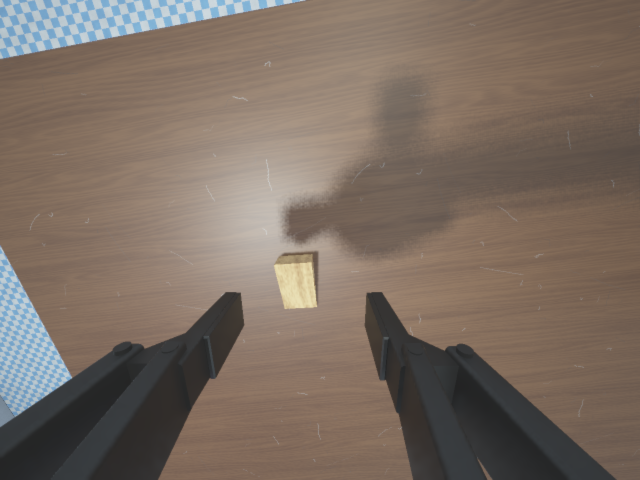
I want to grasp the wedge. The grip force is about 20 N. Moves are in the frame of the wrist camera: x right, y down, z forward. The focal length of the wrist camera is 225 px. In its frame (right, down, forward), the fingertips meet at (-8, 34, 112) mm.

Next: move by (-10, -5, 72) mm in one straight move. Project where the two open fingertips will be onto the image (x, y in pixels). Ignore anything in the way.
(260, 276) and (334, 276)

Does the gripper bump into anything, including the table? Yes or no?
No

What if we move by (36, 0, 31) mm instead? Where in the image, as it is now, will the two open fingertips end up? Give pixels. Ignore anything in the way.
(315, 293) and (411, 294)
